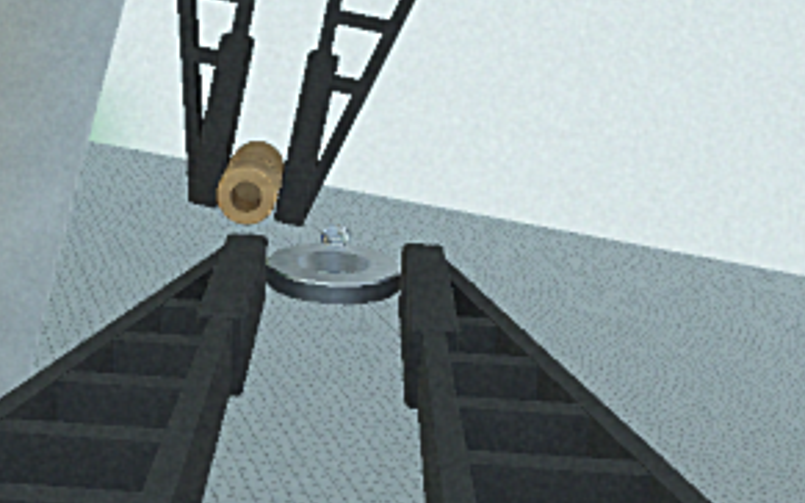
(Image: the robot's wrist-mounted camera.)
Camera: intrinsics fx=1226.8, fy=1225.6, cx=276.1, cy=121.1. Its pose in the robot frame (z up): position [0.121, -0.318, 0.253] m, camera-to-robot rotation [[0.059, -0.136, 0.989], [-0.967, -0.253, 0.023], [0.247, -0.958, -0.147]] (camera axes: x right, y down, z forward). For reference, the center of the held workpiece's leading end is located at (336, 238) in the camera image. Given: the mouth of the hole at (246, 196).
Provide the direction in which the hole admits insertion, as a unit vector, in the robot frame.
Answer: [1.00, 0.00, 0.06]

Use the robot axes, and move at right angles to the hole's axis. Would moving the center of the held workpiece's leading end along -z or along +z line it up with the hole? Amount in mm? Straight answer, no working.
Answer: -z, 4.5 mm

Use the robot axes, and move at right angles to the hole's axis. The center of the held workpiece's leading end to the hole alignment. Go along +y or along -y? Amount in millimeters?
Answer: +y, 16.4 mm

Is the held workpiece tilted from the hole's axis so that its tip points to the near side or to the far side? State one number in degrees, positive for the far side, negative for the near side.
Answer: 1

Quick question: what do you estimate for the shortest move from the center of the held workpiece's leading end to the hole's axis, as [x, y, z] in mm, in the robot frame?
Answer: [0.3, 16.4, -4.5]

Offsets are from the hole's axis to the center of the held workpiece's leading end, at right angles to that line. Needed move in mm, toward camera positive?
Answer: -4.2 mm
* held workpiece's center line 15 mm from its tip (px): (333, 267)
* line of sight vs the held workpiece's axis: 16 deg
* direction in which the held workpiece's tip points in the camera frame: [0.07, -0.19, 0.98]
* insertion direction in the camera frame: [0.07, -0.20, 0.98]
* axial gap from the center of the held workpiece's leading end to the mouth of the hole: 26.1 mm
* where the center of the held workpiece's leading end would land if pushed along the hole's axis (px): (340, 196)
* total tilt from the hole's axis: 1 deg
